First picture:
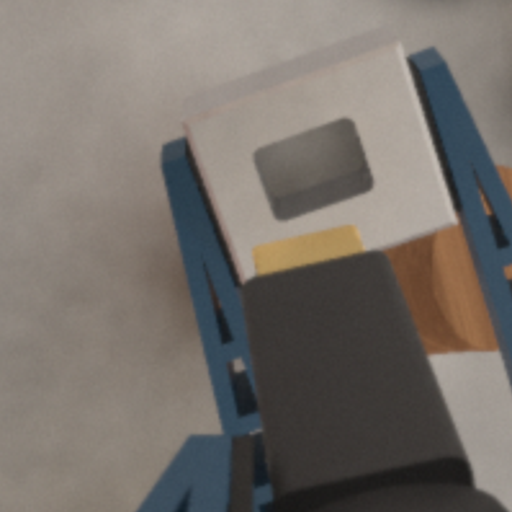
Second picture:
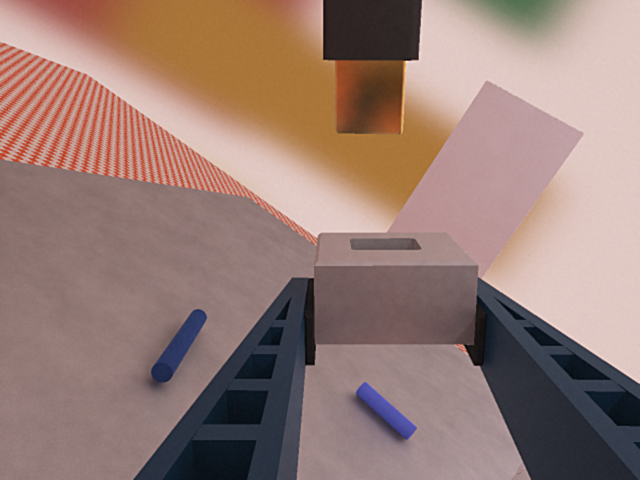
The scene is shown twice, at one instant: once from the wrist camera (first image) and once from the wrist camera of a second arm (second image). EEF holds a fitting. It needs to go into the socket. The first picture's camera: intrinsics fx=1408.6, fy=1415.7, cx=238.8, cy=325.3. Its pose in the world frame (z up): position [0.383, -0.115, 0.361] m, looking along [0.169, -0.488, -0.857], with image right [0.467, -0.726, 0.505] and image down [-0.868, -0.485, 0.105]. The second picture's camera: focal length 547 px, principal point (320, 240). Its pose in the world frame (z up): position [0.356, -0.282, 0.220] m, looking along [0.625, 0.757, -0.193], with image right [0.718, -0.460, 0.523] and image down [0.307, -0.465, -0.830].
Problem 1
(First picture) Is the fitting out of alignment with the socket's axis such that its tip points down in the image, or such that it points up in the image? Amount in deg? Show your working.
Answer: Tip at (310, 267)
30 mm back along its center line: (344, 393)
If it were straight, that would be at (328, 358)
The difference has a component of 35.8 px down in the image
At about 9.5 px/mm, that's 35.8 / 9.5 = 3.8 mm
Its tail end leans asin(3.8 / 30) = 7° that way, so its tip points up in the image
=> Up, 7°

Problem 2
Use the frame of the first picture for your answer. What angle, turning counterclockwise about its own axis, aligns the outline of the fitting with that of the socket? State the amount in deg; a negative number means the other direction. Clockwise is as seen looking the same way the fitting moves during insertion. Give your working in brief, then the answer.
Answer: Across its tip, its midline runs from (261, 278) to (359, 256)
Matched to the socket, that would run from (262, 283) to (357, 250)
So it's rolled about 7° clockwise
=> 7

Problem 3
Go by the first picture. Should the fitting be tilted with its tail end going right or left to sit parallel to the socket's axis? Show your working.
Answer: Tip at (310, 267)
30 mm back along its center line: (344, 393)
If it were straight, that would be at (328, 358)
The difference has a component of 16.9 px right
At about 10.15 px/mm, that's 16.9 / 10.15 = 1.7 mm
Its tail end leans asin(1.7 / 30) = 3° that way, so its tip points left
=> Left

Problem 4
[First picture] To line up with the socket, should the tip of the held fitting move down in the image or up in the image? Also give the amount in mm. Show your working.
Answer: Tip at (310, 267), socket at (313, 170)
Gap along the axis ≈ 23.4 mm
Pushed straight in, it lands at (299, 214)
Its miss has a component of 44.3 px down in the image
Scale that way ≈ 7.37 px/mm
Offset = 44.3 / 7.37 = 6.0 mm
=> Up, 6.0 mm
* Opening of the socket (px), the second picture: (384, 243)
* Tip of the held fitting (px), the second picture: (369, 130)
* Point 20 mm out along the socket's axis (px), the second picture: (386, 146)
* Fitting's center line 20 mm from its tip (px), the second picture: (373, 16)
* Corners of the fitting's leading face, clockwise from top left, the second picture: (341, 125), (401, 127), (400, 134), (335, 133)
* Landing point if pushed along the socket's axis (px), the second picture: (368, 249)

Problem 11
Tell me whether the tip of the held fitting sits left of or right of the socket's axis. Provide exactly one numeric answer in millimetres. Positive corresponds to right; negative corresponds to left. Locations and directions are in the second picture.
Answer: -3.3

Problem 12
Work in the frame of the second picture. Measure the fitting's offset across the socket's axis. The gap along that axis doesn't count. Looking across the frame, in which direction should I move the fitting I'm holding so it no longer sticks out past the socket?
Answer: To the right.

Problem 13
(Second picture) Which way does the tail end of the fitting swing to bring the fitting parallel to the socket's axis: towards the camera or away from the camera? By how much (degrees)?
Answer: Away, 8°

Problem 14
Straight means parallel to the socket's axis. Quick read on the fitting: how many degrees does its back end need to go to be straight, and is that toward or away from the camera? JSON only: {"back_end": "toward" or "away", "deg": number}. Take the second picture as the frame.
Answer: {"back_end": "away", "deg": 8}
